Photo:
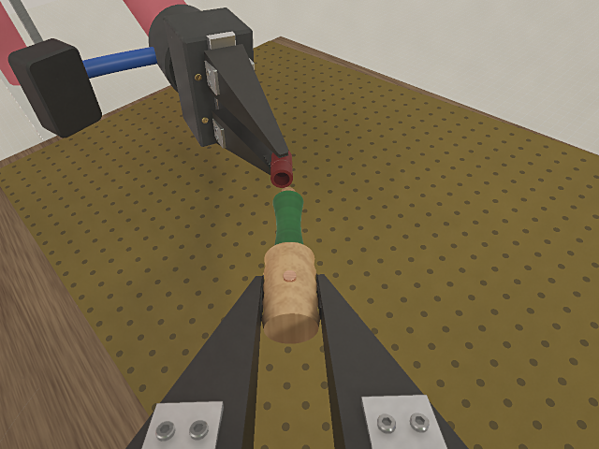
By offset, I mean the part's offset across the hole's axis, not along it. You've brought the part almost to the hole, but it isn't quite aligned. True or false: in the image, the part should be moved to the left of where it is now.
True
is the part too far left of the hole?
no
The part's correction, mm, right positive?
-3.4 mm
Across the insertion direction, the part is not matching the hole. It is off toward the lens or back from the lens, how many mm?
Back from the lens, 2.2 mm.
